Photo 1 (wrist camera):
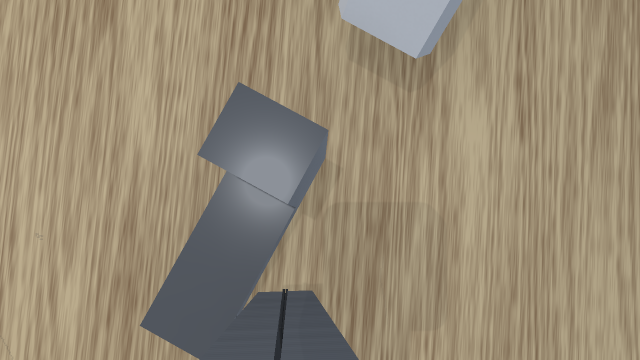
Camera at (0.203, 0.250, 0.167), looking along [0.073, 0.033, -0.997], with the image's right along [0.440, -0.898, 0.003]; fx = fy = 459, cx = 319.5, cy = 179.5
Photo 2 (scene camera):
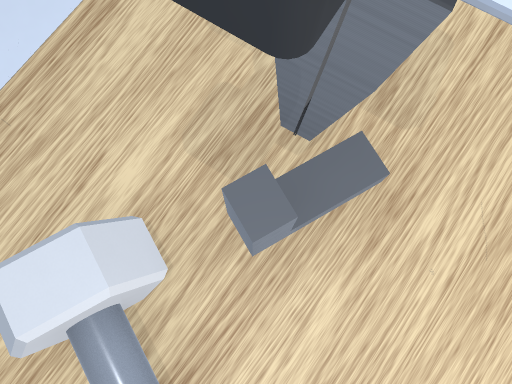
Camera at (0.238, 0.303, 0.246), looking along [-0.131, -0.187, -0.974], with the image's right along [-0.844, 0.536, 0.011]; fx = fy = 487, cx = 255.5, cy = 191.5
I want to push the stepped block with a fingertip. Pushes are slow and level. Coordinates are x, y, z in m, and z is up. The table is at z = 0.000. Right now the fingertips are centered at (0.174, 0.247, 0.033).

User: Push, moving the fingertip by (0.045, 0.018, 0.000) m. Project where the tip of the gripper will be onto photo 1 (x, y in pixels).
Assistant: (298, 145)

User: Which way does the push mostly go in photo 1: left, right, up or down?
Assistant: up

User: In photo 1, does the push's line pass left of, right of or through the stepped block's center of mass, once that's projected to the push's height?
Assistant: Right of it

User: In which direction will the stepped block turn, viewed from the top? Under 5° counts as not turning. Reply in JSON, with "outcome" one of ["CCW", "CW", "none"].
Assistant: {"outcome": "CCW"}
